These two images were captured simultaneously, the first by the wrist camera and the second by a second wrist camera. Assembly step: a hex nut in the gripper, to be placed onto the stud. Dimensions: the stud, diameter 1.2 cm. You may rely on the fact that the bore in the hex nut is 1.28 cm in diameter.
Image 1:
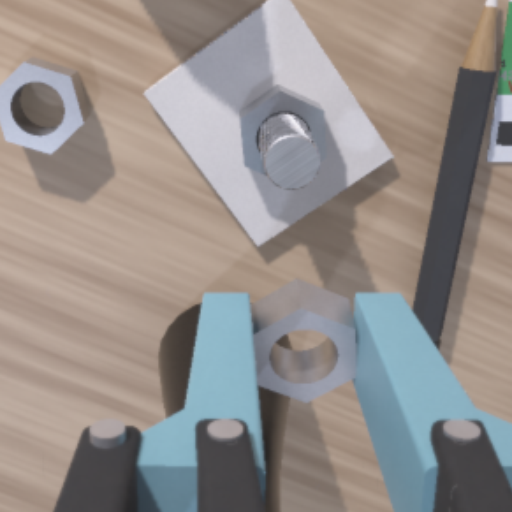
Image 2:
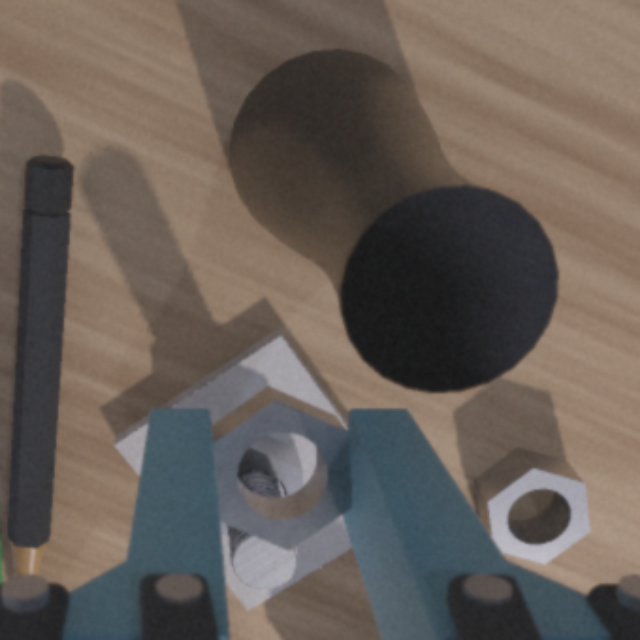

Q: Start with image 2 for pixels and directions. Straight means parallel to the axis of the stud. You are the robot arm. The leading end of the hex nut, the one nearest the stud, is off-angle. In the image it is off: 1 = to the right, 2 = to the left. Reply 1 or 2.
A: 2
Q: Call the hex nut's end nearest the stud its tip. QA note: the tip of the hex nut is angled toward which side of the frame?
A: Left
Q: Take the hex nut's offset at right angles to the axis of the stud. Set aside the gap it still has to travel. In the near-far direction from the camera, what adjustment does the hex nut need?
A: Move it farther from the camera.
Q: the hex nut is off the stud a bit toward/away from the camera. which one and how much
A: toward, 28.0 mm
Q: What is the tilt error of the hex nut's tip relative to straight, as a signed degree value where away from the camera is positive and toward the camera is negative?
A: +10°
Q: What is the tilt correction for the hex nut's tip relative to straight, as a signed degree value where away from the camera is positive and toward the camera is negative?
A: -10°
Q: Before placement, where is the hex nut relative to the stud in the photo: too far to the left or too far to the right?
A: It's too far to the right.
